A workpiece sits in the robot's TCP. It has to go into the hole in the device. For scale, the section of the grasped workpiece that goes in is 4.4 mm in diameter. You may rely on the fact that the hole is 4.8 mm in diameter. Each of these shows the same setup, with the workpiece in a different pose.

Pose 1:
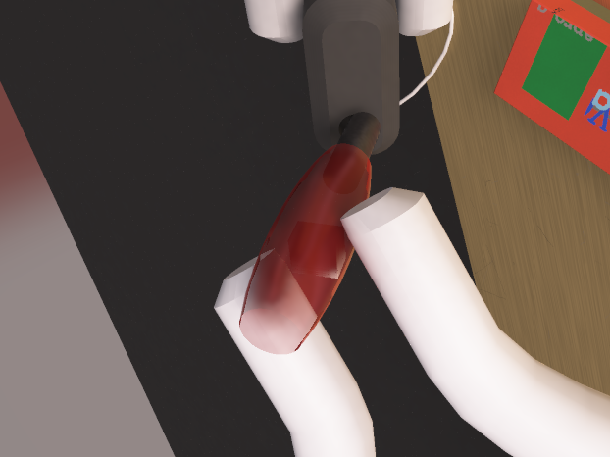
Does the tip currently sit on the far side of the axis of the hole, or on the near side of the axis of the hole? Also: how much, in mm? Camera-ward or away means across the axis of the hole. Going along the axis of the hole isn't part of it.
2 mm to the near side
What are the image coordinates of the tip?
(364,125)
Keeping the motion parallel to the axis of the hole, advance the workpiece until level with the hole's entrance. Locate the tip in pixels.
(364,115)
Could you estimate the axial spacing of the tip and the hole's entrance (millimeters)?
2

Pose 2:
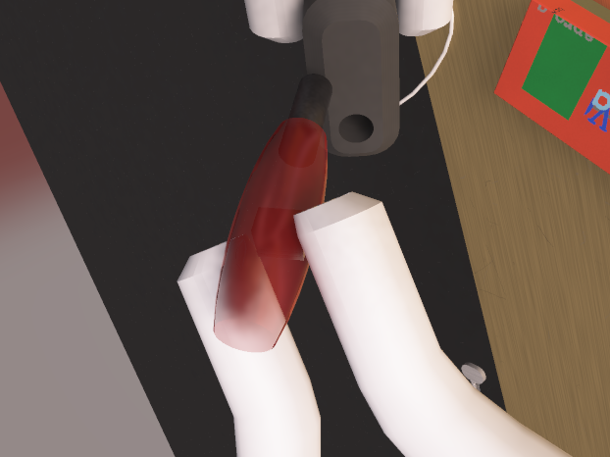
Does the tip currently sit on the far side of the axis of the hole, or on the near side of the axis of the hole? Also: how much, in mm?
7 mm to the near side
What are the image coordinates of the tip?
(316,86)
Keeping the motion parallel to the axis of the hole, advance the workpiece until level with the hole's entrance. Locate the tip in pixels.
(316,84)
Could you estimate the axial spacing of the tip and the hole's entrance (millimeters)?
1

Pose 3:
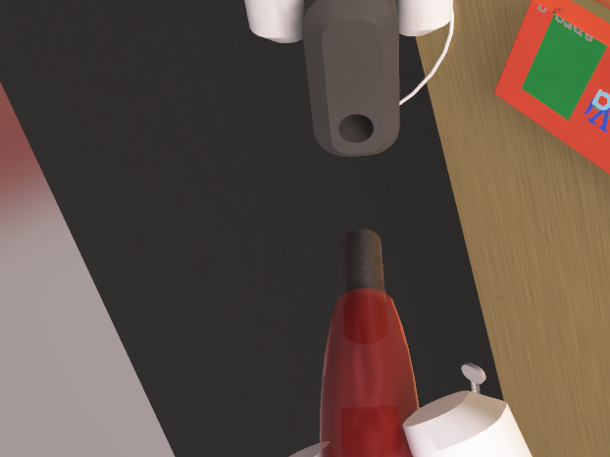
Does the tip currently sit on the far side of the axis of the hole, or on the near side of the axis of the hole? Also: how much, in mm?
0 mm
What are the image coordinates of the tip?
(361,241)
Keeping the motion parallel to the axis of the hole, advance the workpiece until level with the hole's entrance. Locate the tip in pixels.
(356,128)
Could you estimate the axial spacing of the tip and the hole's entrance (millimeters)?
22

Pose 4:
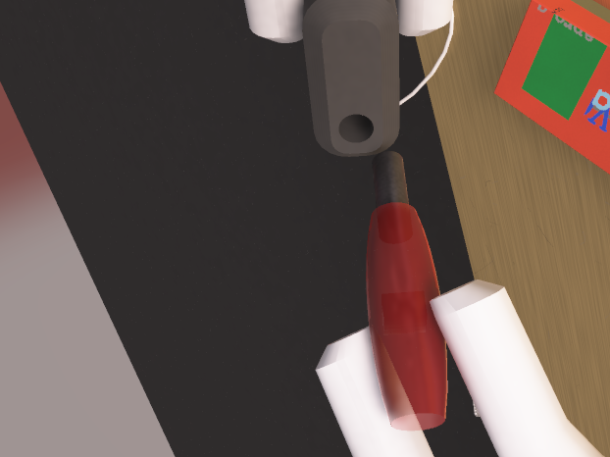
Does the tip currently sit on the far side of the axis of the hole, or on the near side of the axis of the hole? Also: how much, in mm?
5 mm to the far side
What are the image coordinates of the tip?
(387,160)
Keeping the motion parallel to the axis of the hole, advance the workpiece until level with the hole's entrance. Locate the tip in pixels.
(386,154)
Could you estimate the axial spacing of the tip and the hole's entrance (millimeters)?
1

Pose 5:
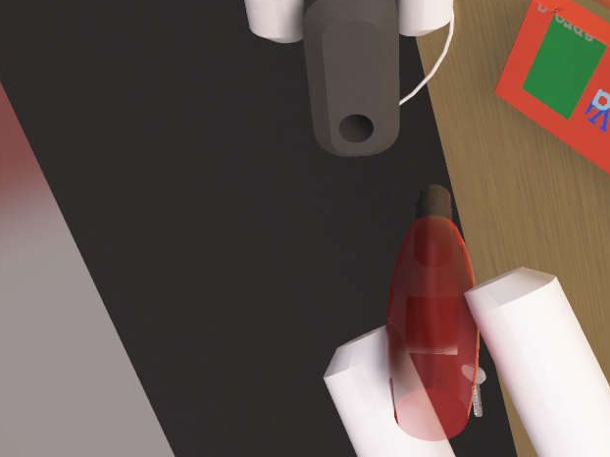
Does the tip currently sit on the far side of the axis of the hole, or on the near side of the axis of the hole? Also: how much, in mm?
5 mm to the far side
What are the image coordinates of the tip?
(433,198)
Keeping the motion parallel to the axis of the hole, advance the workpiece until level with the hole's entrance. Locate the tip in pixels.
(425,147)
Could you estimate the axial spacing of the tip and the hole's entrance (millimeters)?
11

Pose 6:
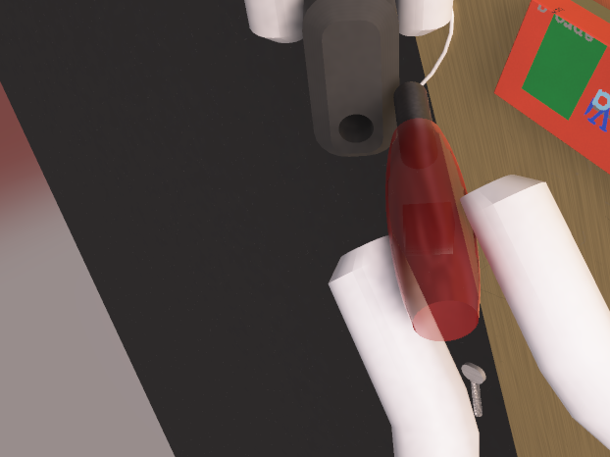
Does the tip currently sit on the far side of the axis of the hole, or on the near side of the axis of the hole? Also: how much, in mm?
5 mm to the near side
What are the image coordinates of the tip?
(410,95)
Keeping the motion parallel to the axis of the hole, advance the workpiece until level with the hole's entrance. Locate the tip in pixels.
(409,93)
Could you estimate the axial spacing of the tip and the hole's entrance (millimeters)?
1

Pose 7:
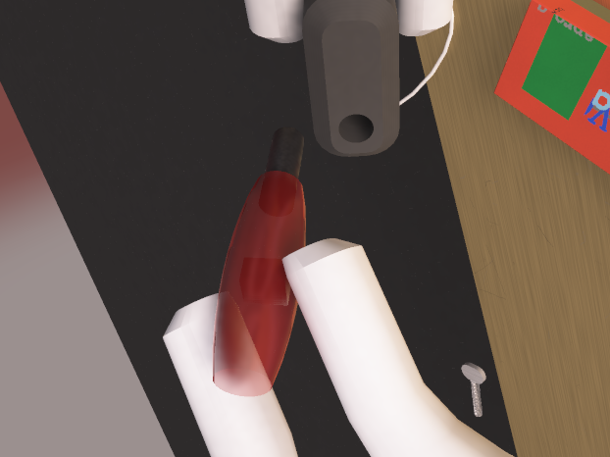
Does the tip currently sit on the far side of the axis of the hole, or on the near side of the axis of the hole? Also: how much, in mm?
2 mm to the far side
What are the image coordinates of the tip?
(288,138)
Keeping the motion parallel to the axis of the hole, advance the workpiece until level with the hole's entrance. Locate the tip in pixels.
(288,136)
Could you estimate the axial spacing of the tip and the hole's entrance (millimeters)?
0

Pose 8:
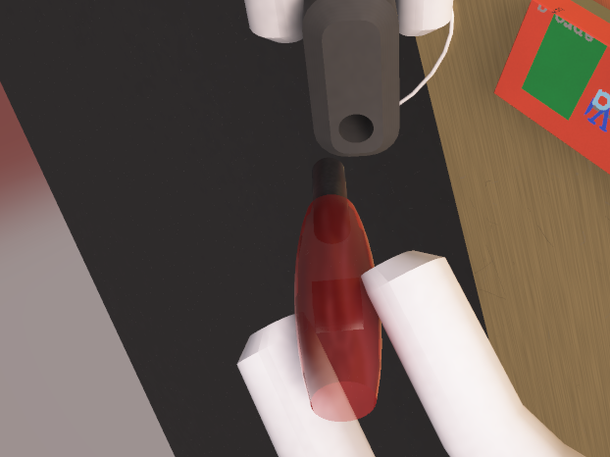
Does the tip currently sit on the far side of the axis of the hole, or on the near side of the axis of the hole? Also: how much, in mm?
3 mm to the far side
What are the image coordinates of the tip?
(328,170)
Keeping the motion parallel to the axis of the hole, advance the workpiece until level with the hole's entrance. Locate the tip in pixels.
(328,145)
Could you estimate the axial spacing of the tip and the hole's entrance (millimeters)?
6
